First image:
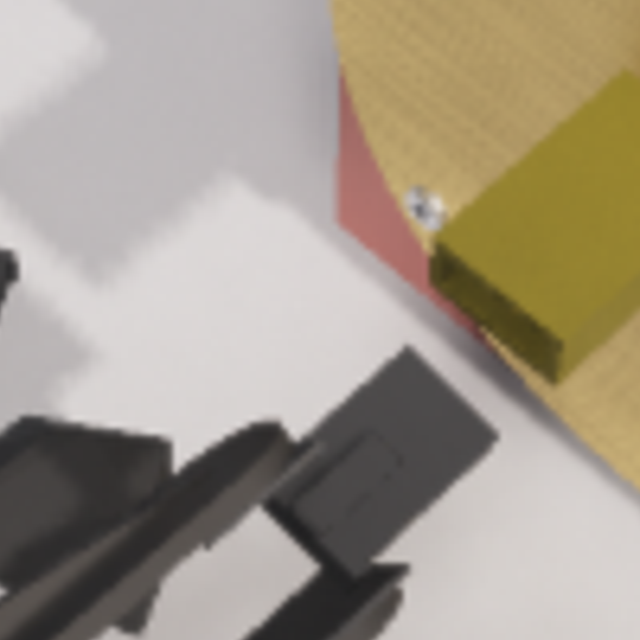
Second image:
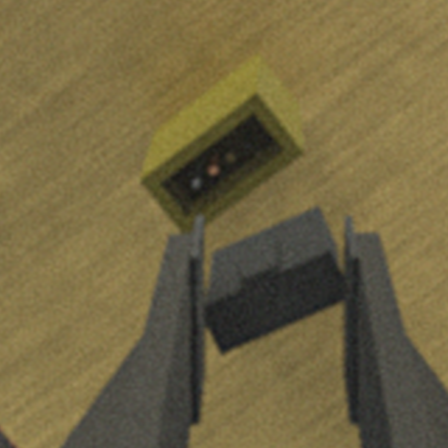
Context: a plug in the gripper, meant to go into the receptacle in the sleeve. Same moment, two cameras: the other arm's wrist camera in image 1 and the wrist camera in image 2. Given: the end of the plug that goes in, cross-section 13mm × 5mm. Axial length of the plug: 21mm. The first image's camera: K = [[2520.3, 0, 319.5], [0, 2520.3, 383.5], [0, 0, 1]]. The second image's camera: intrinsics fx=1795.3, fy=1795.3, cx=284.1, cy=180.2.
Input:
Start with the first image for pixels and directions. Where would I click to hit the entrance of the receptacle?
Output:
(493, 312)

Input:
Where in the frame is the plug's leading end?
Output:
(450, 396)

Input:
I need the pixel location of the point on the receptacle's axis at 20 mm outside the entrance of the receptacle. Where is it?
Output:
(348, 442)

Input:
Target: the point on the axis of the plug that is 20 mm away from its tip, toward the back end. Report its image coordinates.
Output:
(308, 525)

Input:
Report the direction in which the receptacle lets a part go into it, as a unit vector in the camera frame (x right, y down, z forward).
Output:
[0.70, -0.62, 0.36]

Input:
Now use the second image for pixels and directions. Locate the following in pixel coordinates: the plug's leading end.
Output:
(274, 247)

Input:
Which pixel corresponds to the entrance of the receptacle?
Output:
(221, 166)

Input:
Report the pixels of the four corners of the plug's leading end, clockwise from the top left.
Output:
(212, 251), (318, 204), (337, 243), (231, 290)

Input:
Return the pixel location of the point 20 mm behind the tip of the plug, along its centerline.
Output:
(274, 299)

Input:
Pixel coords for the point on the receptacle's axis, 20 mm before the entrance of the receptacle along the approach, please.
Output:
(216, 209)

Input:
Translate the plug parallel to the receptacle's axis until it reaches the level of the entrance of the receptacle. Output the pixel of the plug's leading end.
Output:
(274, 235)

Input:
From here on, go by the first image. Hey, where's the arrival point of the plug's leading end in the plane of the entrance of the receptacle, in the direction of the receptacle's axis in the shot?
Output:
(486, 364)

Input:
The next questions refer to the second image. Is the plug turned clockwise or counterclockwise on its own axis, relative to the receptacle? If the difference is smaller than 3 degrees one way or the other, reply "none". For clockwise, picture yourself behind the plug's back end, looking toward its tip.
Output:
Clockwise

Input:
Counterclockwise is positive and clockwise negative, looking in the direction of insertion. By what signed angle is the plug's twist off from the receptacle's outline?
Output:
-13°

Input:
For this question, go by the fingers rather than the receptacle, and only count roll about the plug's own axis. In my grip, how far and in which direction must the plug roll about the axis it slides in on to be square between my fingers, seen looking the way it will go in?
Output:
24° clockwise

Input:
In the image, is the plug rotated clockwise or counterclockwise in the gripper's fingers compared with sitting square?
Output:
counterclockwise

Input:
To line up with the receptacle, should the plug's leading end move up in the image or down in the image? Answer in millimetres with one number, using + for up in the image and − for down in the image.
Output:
+8.1

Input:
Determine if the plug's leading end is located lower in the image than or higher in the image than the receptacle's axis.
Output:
Lower
